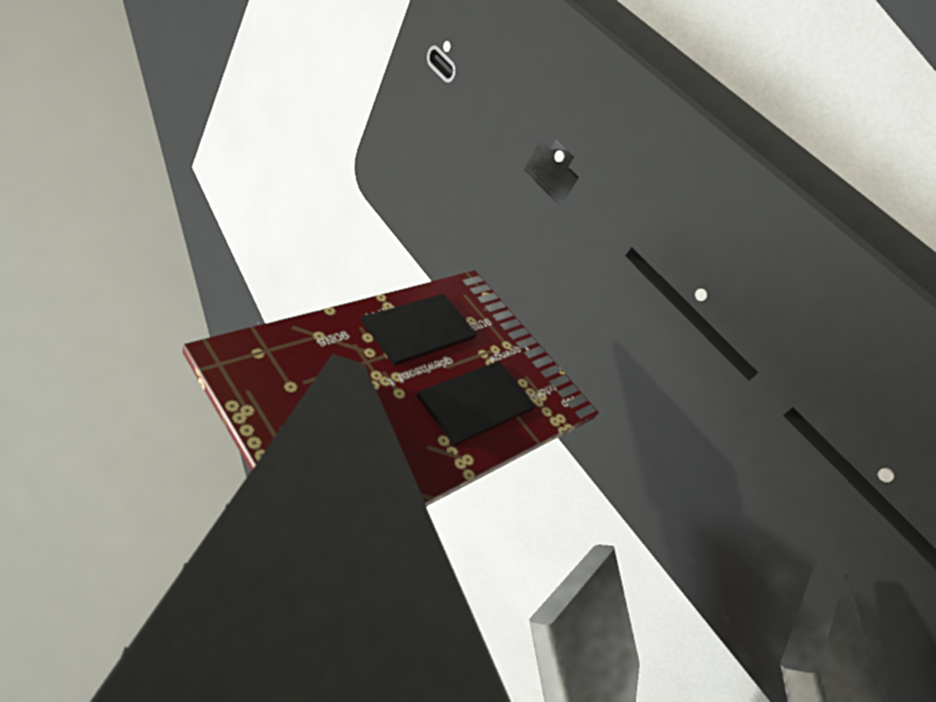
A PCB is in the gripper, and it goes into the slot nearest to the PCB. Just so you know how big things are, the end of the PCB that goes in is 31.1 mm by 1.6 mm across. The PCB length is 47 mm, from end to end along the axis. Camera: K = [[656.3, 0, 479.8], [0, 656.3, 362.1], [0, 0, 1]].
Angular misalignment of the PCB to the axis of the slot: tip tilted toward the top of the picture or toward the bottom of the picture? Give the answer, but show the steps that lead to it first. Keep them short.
Tip at (532, 340)
30 mm back along its center line: (371, 400)
If it were straight, that would be at (376, 382)
The difference has a component of 15.5 px toward the bottom of the picture
At about 7.95 px/mm, that's 15.5 / 7.95 = 1.9 mm
Its back end leans asin(1.9 / 30) = 4° that way, so its tip points toward the top of the picture
=> Up
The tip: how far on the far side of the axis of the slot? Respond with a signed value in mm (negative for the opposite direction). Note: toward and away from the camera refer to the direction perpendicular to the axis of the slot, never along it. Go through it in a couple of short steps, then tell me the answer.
Tip at (532, 340), slot at (687, 310)
Gap along the axis ≈ 30.4 mm
Pushed straight in, it lands at (637, 311)
Its miss has a component of 48.9 px further from the camera
Scale that way ≈ 4.92 px/mm
Offset = 48.9 / 4.92 = 9.9 mm
=> 9.9
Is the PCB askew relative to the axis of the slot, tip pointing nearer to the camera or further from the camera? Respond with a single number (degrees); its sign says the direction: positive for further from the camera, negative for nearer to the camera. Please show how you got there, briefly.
Tip at (532, 340)
30 mm back along its center line: (371, 400)
If it were straight, that would be at (376, 382)
The difference has a component of 10.8 px further from the camera
At about 4.48 px/mm, that's 10.8 / 4.48 = 2.4 mm
Its back end leans asin(2.4 / 30) = 5° that way, so its tip points nearer to the camera
=> -5
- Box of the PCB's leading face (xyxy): [472, 269, 600, 418]
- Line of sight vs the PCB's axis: 46°
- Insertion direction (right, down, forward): [0.70, -0.20, 0.69]
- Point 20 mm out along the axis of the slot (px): (625, 329)
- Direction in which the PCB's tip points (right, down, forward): [0.73, -0.27, 0.62]
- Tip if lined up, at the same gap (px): (586, 341)
